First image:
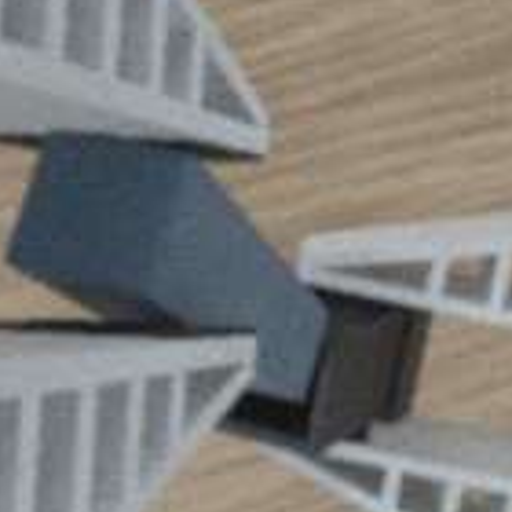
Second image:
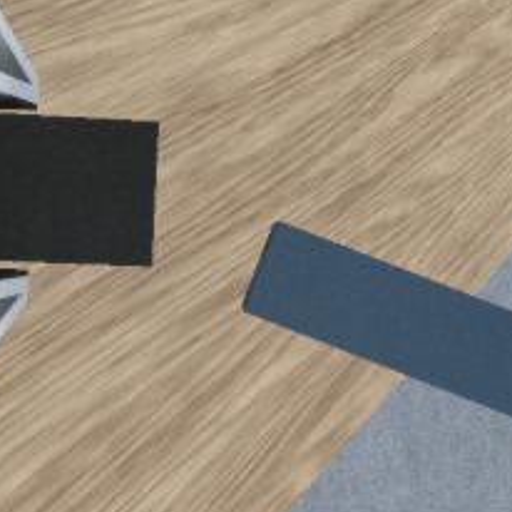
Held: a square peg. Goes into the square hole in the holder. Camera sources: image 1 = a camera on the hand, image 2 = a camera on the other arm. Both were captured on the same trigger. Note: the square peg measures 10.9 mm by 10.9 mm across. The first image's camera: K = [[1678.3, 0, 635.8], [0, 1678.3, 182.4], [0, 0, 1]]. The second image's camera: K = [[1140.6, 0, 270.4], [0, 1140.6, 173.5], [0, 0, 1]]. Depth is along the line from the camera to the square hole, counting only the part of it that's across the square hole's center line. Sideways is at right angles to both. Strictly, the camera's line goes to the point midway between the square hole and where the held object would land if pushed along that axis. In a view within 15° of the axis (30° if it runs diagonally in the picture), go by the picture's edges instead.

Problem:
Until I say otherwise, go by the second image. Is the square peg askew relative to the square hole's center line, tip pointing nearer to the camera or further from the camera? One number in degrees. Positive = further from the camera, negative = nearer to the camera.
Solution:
8
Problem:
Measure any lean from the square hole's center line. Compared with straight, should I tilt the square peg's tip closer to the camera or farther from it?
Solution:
Closer to the camera.
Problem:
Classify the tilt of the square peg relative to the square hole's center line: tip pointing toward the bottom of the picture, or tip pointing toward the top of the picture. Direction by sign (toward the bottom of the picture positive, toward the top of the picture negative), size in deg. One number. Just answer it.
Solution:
-19
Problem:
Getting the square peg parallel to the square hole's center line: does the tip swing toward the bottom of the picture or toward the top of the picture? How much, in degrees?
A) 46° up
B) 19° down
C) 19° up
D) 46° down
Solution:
B
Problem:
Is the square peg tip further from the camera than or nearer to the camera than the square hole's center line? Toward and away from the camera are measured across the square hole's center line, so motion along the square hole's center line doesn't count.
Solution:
Nearer
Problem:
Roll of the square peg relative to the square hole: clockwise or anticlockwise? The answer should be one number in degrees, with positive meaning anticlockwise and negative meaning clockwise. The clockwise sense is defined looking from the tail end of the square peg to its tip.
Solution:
0
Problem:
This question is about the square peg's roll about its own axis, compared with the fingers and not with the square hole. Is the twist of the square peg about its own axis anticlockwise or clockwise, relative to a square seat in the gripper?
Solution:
Clockwise
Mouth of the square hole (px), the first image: (267, 380)
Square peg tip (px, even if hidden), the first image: (271, 346)
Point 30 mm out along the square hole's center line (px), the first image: (162, 429)
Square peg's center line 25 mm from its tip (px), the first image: (233, 316)
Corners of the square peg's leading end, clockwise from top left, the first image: (242, 296), (322, 316), (299, 396), (219, 376)
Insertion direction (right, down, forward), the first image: [0.16, -0.06, 0.99]
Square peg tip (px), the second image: (258, 263)
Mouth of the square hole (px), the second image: (153, 194)
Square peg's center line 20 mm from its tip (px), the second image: (420, 326)
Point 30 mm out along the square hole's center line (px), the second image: (401, 206)
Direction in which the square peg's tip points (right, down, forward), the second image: [-0.93, -0.36, 0.04]
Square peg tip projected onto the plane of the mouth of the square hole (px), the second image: (151, 259)
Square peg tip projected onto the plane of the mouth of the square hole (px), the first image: (308, 330)
